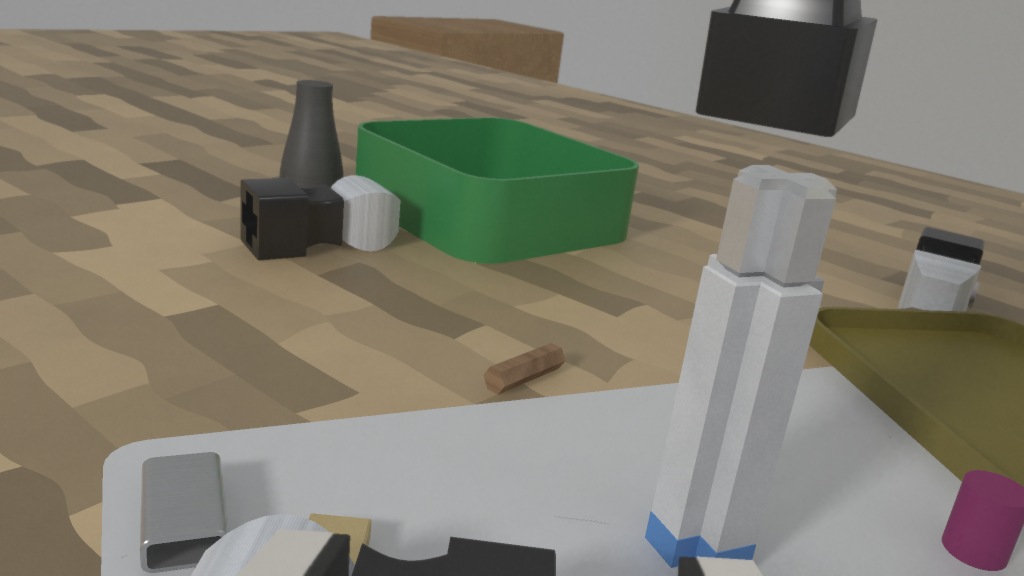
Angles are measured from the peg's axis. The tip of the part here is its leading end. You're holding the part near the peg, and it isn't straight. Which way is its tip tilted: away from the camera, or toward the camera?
away

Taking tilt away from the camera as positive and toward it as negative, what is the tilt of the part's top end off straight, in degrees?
-3.0°

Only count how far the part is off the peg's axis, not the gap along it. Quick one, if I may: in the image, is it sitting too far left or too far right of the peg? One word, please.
left

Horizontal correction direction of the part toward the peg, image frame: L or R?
R

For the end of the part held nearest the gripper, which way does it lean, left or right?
left

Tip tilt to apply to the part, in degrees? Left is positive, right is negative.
+1.7°

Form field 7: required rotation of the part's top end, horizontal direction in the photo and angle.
Right, 1.7°

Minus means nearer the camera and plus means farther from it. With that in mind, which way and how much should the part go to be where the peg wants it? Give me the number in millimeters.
-5.8 mm

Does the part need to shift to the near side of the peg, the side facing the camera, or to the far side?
near

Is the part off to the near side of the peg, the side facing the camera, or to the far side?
far
